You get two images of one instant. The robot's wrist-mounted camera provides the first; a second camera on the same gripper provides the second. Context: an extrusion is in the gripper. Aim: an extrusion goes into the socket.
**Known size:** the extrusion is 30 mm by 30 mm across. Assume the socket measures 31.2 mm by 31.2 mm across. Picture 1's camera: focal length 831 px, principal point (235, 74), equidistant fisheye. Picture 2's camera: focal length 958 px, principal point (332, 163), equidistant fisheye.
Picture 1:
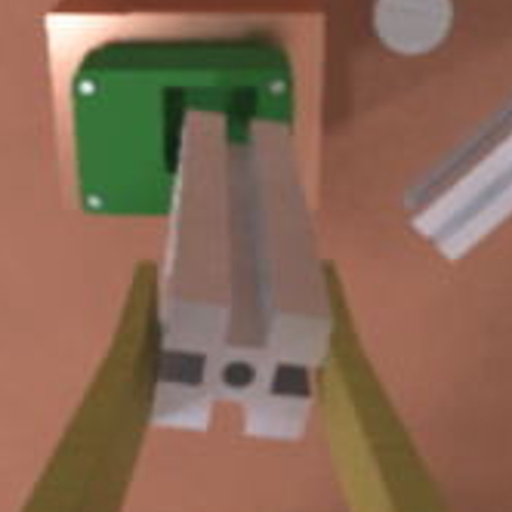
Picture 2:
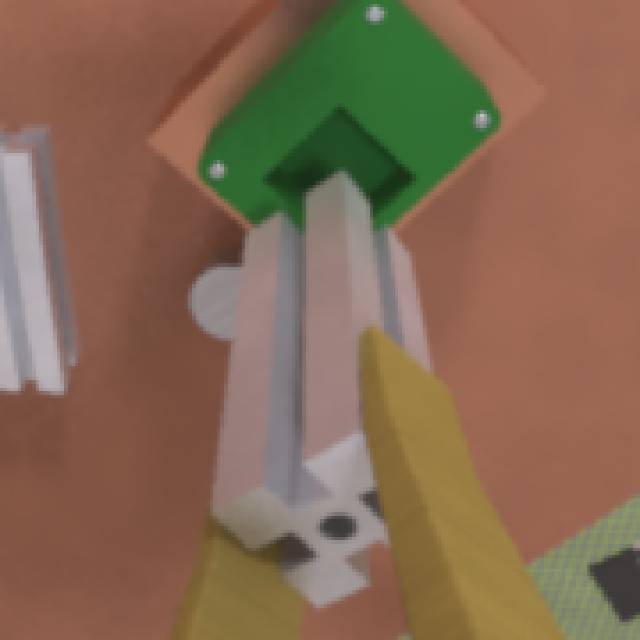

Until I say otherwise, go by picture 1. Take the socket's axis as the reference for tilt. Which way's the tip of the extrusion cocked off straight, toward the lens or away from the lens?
Away
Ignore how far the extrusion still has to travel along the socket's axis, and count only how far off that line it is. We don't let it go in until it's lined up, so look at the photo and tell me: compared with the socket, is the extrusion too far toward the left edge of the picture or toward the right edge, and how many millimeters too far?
Toward the right edge, 6.4 mm
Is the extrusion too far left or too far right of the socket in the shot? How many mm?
Right, 6.4 mm
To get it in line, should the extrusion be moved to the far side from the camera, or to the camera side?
To the far side from the camera, 2.3 mm.
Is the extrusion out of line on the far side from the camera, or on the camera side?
On the camera side, 2.3 mm.
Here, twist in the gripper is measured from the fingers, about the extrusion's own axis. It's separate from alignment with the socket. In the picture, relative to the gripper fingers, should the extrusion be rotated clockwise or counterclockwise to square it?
It should be rotated counterclockwise.
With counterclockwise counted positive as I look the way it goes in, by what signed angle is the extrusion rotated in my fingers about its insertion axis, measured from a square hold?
-10°
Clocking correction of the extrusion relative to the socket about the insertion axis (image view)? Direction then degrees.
CCW 10 deg
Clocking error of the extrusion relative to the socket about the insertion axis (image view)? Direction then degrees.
CW 10 deg
